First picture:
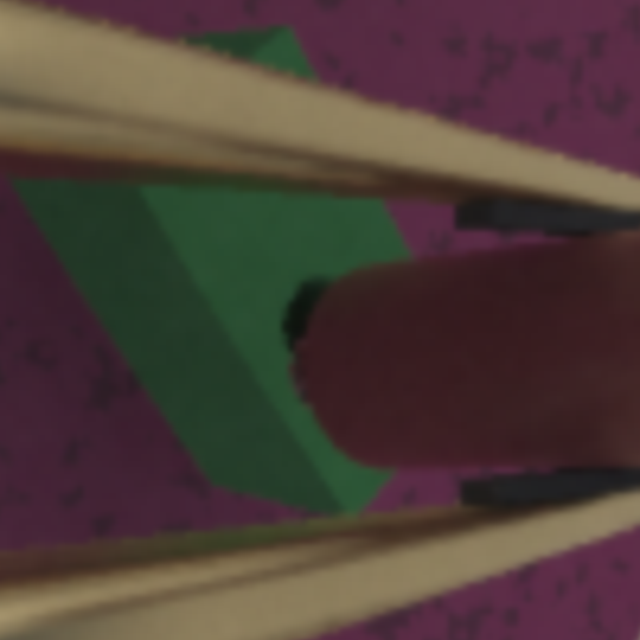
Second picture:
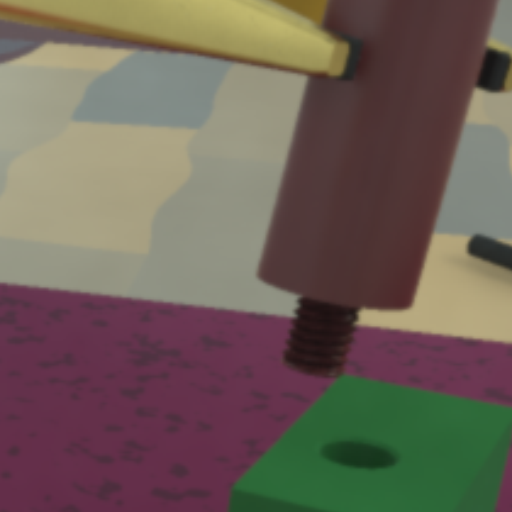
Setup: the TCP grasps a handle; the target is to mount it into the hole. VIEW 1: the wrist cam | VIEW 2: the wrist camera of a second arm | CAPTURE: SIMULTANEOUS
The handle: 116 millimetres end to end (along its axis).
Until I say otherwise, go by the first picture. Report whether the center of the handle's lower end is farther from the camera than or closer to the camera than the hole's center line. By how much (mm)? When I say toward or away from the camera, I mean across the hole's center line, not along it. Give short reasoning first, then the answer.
The first picture: leading end at (320, 371), hole at (321, 324)
The second picture: leading end at (311, 368), hole at (357, 452)
Let g be the gap along the axis, d the offset away from the first picture's camera, and s the offset downward in the first picture
s ≈ 5.7 mm
In the first picture it looks 0.6 mm out along the axis: 0.62 g + 0.79 d - 0.02 s = 0.6
In the second picture it looks 11.6 mm out along the axis: 0.93 g - 0.31 d - 0.19 s = 11.6
Solving: g = 11.0 mm, d = -7.8 mm
Answer: 7.8 mm closer

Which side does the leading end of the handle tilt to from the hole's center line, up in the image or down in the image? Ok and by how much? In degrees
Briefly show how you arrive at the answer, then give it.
Leading end at (320, 371)
30 mm back along its center line: (489, 358)
If it were straight, that would be at (494, 398)
The difference has a component of 38.9 px up in the image
At about 9.56 px/mm, that's 38.9 / 9.56 = 4.1 mm
Its tail end leans asin(4.1 / 30) = 8° that way, so its leading end points down in the image
Answer: 8° down

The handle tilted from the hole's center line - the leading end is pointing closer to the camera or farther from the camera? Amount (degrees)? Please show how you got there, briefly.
Leading end at (320, 371)
30 mm back along its center line: (489, 358)
If it were straight, that would be at (494, 398)
The difference has a component of 8.7 px closer to the camera
At about 6.75 px/mm, that's 8.7 / 6.75 = 1.3 mm
Its tail end leans asin(1.3 / 30) = 2° that way, so its leading end points farther from the camera
Answer: 2° farther
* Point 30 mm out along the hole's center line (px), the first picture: (482, 344)
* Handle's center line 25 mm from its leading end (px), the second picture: (356, 204)
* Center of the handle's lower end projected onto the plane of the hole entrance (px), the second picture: (300, 435)
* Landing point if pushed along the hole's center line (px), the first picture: (266, 362)

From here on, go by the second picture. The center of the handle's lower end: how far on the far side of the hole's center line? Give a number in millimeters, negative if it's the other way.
3.8

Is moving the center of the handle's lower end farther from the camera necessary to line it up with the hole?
No
